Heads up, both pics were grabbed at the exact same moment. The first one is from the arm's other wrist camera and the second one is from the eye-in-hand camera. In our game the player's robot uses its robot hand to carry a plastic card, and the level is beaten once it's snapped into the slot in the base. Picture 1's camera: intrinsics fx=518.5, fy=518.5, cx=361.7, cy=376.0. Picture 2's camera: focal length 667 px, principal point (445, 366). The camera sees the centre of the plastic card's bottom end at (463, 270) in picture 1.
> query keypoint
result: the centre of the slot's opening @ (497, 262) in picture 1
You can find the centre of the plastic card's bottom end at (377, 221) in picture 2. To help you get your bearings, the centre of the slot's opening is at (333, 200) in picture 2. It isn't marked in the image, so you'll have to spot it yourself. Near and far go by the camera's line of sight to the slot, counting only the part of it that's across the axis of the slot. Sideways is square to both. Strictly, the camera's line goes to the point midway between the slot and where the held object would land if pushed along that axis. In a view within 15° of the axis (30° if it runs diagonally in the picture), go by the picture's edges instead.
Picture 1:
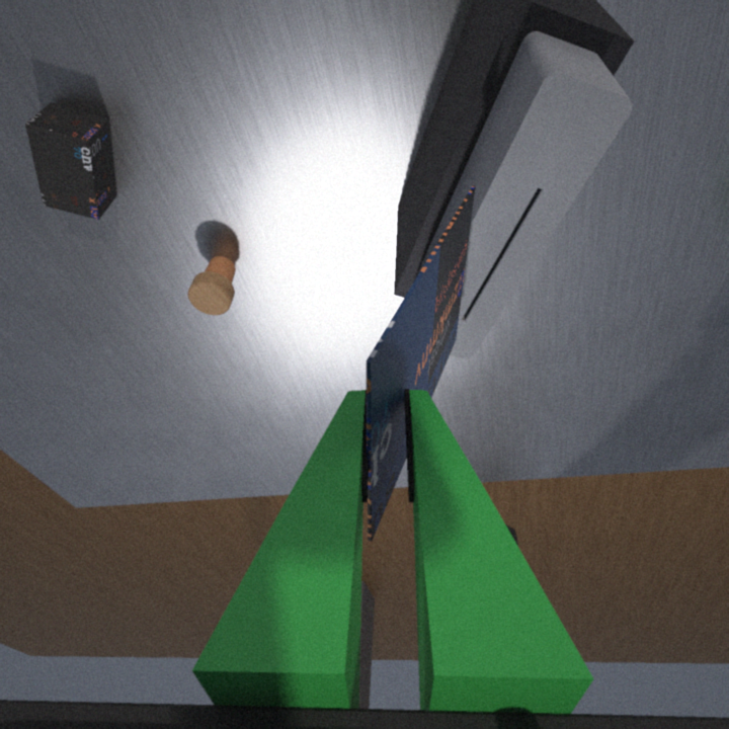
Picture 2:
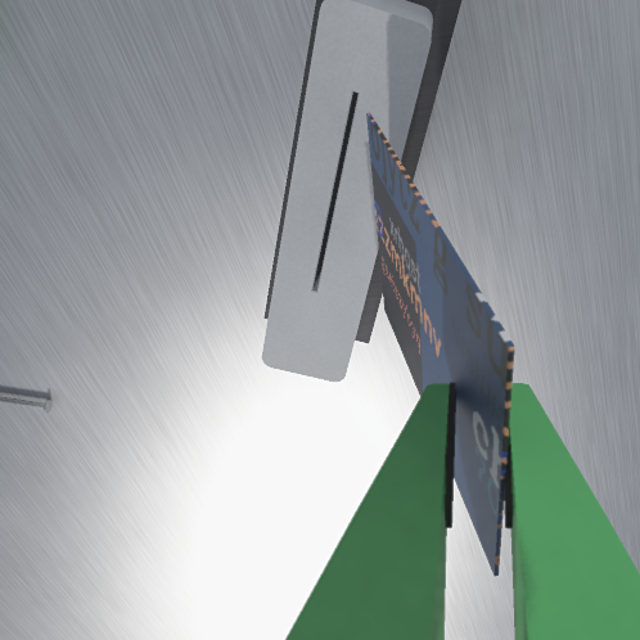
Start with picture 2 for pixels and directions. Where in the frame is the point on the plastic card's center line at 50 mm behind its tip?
(436, 342)

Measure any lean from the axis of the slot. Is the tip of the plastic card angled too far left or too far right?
Too far left

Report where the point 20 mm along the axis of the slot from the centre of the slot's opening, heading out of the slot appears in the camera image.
(321, 230)

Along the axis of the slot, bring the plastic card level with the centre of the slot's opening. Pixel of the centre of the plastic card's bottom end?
(380, 209)

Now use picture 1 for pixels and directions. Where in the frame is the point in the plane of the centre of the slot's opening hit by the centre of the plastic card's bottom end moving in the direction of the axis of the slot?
(461, 255)

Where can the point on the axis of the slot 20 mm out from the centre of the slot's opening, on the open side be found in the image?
(504, 301)

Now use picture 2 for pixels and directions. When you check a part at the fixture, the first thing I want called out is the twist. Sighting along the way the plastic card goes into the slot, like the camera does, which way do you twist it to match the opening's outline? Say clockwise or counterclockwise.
clockwise

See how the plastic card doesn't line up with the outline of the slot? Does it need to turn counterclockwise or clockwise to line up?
clockwise

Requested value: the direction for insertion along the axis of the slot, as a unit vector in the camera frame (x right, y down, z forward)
[0.00, -0.55, 0.83]

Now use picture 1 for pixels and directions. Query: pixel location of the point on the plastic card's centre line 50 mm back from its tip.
(419, 362)

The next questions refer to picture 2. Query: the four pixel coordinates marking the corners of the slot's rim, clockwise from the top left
(352, 96), (357, 97), (317, 288), (312, 287)

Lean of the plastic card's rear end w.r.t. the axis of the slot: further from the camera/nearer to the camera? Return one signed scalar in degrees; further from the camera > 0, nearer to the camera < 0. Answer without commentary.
0.8

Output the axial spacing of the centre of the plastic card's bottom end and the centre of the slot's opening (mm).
8.4 mm

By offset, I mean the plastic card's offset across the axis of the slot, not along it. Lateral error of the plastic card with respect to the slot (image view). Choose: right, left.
Right

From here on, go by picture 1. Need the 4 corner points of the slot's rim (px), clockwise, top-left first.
(536, 191), (540, 193), (466, 319), (462, 318)

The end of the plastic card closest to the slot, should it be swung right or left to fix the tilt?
It should be swung left.

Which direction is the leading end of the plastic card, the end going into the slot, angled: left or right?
right

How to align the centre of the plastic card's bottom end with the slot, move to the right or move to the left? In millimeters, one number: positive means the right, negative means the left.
10.9

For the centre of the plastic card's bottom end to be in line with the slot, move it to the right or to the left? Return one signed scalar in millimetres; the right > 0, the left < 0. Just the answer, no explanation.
10.9
